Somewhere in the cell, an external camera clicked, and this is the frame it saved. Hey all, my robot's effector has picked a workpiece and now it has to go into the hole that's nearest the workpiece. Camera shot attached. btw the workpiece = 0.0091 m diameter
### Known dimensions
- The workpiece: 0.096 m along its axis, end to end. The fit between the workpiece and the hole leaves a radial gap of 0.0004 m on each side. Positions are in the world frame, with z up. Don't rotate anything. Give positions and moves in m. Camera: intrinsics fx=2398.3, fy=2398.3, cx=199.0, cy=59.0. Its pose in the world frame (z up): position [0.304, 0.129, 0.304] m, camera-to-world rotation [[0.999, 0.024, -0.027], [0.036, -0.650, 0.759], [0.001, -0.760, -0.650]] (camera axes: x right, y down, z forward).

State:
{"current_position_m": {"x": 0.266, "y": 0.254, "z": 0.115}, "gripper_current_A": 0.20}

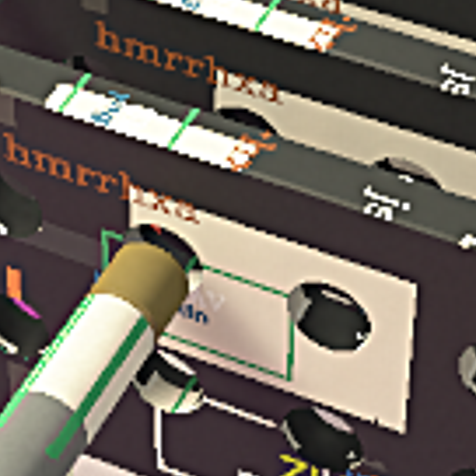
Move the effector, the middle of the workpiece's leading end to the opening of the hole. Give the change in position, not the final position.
{"x": 0.001, "y": 0.001, "z": 0.000}
